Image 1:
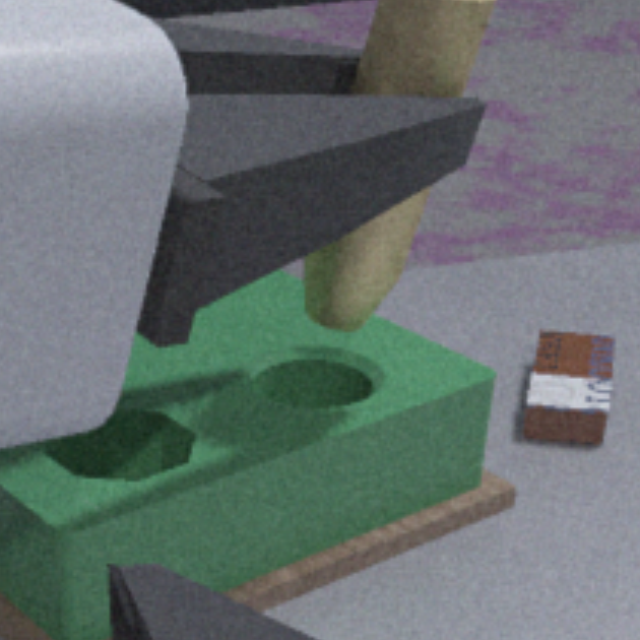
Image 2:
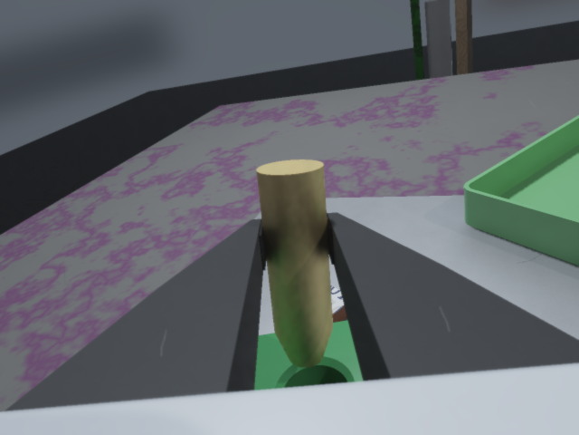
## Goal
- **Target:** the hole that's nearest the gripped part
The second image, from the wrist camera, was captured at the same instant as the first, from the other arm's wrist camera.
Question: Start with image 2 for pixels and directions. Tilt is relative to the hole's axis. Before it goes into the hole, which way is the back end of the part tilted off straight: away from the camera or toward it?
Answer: The back end is tilted 8° away from the camera.
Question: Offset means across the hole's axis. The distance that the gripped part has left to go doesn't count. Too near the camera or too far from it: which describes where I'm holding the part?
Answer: Too far from it.
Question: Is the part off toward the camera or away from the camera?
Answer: away from the camera
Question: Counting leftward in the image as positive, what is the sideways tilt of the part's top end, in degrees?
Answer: -10°
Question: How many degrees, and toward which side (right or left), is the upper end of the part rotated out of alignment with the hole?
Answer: 10° to the right
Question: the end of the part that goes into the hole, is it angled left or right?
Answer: left
